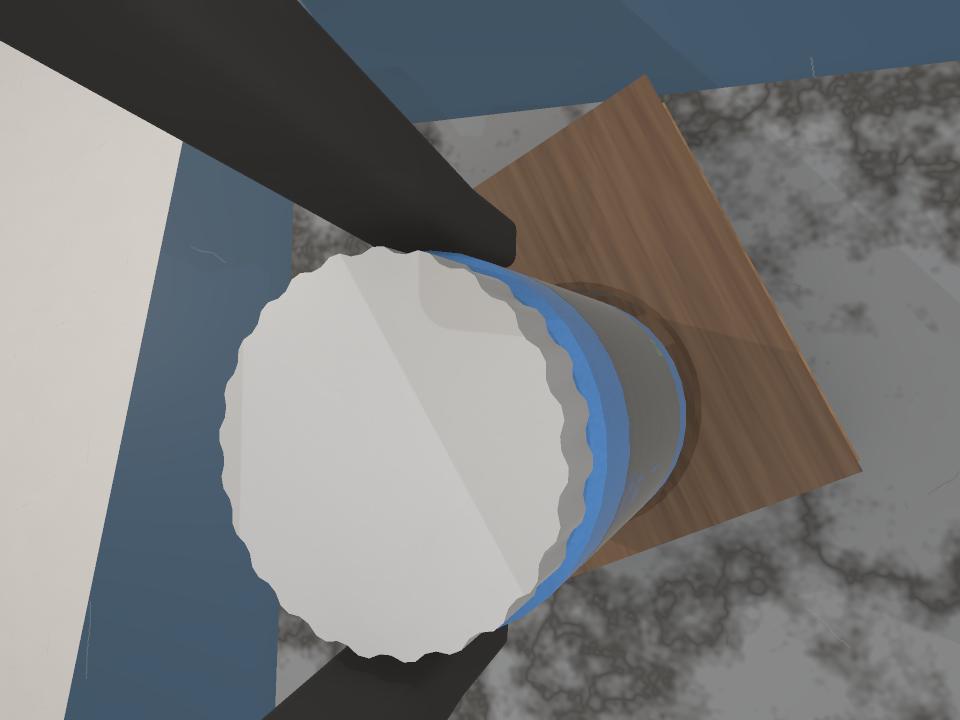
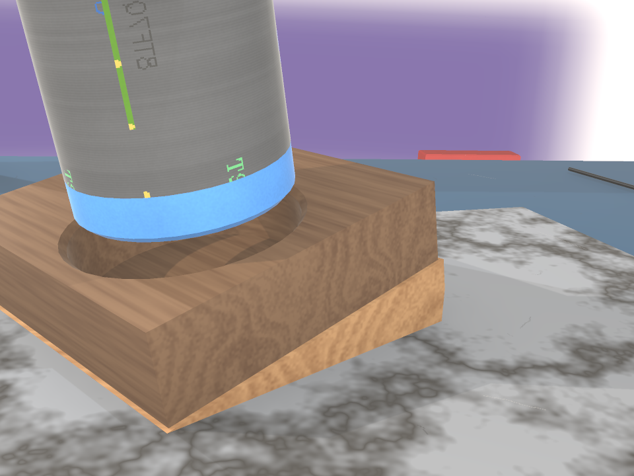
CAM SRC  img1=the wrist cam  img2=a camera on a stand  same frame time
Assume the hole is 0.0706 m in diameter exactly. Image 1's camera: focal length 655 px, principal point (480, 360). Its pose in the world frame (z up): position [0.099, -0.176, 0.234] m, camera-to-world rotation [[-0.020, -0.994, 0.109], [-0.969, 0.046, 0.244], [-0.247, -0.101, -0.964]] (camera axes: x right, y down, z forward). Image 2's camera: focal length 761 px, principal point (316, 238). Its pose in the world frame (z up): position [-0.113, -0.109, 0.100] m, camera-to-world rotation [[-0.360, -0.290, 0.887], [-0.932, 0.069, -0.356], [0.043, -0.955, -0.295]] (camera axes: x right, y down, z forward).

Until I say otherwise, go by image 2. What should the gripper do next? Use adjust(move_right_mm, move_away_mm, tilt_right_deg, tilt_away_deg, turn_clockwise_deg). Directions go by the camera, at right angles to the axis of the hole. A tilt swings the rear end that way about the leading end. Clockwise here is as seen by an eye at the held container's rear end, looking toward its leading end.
adjust(-2.0, 1.1, 0, 0, 0)
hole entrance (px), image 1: (571, 405)
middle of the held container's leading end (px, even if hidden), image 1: (570, 411)
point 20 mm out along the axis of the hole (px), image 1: (550, 409)
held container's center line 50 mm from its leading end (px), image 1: (502, 425)
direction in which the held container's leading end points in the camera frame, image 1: [0.42, 0.01, 0.91]
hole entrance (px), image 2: (184, 218)
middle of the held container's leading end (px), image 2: (187, 196)
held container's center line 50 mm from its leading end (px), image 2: (153, 24)
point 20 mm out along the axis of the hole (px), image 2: (172, 156)
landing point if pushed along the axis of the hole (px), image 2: (191, 218)
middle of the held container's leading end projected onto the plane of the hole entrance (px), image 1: (578, 409)
